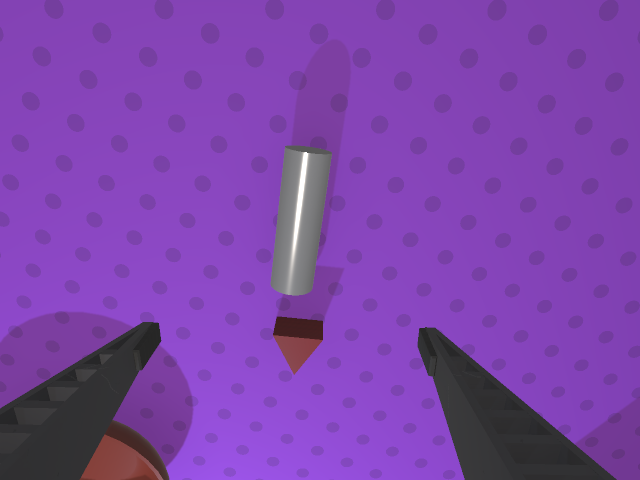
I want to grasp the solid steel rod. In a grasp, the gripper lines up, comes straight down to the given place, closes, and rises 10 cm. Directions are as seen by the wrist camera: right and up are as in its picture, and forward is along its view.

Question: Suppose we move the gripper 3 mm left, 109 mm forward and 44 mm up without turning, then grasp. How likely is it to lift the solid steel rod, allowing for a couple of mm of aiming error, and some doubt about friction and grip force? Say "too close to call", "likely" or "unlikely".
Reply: too close to call
